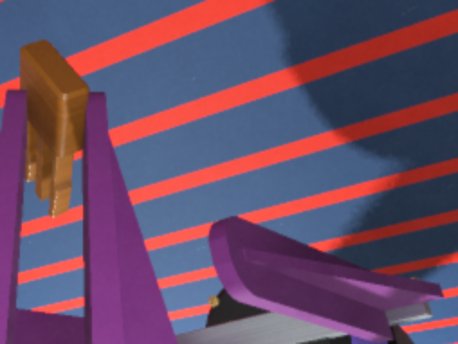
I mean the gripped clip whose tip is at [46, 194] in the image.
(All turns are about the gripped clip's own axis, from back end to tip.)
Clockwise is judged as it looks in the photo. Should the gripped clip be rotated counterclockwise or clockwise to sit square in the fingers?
clockwise
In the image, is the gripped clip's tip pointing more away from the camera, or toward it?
away
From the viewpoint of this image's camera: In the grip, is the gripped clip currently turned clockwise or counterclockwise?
counterclockwise
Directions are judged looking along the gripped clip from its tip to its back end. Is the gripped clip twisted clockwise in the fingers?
yes
